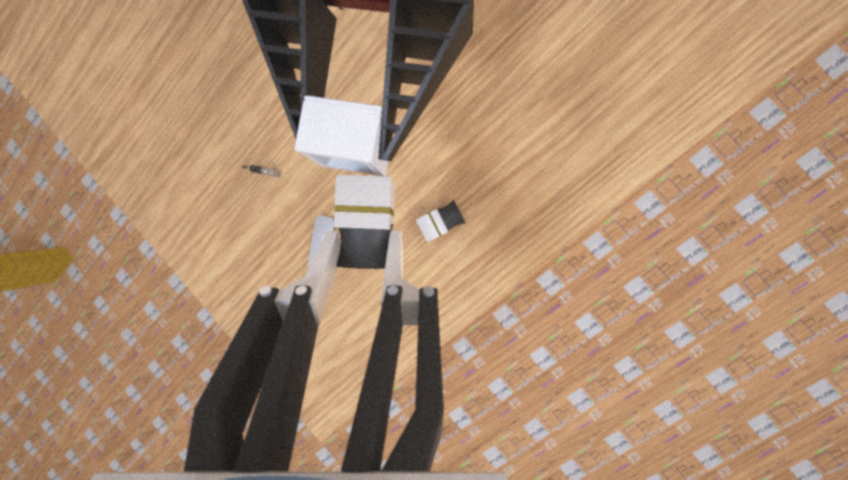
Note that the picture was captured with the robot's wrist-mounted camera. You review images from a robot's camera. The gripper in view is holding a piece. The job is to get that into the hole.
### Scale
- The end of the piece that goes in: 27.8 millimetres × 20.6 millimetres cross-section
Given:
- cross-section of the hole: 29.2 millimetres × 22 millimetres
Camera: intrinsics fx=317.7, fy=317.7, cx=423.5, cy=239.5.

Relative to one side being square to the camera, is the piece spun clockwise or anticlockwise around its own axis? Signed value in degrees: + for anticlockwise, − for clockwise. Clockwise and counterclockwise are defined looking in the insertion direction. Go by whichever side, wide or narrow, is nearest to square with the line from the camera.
11

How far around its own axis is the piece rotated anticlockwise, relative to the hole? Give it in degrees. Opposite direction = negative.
-6

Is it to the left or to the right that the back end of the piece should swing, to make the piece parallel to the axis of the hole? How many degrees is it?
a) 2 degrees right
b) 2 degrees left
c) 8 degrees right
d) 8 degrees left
d
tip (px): (367, 179)
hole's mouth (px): (343, 164)
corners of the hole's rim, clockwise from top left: (308, 154), (364, 163), (375, 174), (325, 165)
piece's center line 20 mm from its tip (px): (365, 216)
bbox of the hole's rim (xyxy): [308, 154, 375, 174]
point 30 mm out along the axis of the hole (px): (333, 220)
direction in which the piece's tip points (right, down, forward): [0.04, -1.00, 0.00]
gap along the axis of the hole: 4.9 mm
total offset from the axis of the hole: 13.3 mm
